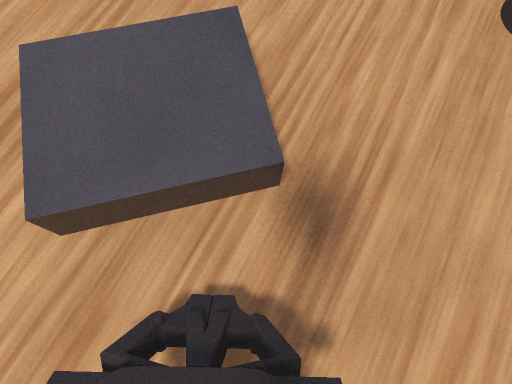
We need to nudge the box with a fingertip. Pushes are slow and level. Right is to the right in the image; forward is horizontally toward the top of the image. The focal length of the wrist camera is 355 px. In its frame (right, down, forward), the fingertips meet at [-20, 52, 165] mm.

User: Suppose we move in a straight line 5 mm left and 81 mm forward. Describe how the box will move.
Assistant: It slides, and turns counterclockwise by about 10° (seen from above).

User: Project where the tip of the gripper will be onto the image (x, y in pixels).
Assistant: [209, 147]

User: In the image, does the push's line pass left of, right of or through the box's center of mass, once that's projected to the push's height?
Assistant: Right of it
